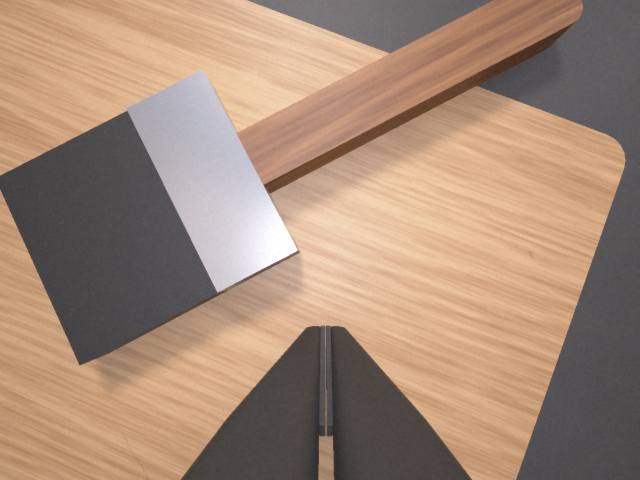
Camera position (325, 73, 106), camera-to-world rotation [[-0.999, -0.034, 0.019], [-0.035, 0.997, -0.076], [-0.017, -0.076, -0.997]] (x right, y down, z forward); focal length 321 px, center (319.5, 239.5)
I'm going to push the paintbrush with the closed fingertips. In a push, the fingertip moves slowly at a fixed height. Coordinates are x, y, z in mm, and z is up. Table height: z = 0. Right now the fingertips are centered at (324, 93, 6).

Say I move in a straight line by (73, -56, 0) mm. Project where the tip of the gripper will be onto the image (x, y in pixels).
(105, 144)

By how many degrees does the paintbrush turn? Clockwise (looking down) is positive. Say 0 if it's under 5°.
31

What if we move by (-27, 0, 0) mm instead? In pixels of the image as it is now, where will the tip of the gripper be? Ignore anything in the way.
(413, 334)

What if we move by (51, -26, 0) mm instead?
(165, 240)

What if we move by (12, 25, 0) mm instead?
(283, 413)
